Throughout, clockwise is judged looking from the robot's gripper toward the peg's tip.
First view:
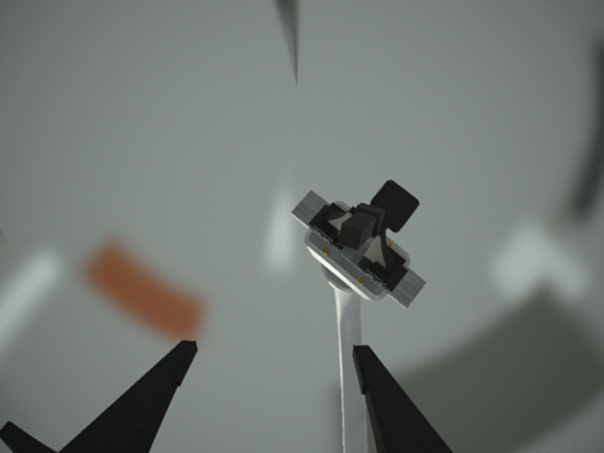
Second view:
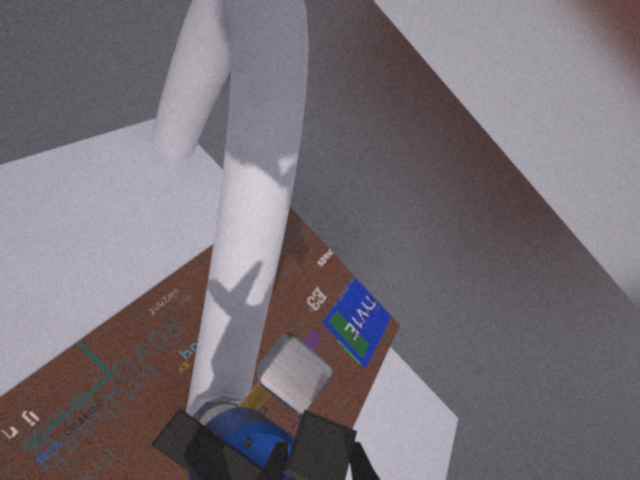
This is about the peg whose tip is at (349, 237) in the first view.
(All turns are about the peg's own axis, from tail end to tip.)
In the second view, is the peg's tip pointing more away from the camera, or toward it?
Away

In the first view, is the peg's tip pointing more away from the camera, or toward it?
Toward

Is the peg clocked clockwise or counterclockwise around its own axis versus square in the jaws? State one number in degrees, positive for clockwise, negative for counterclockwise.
20
